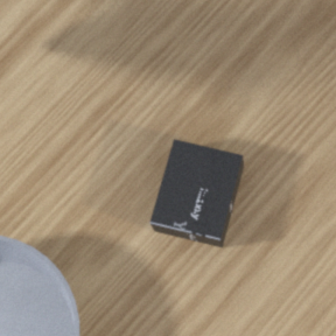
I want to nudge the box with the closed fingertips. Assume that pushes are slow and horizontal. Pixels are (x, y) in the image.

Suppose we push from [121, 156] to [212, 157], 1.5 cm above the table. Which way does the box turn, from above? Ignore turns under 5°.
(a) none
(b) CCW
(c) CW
c
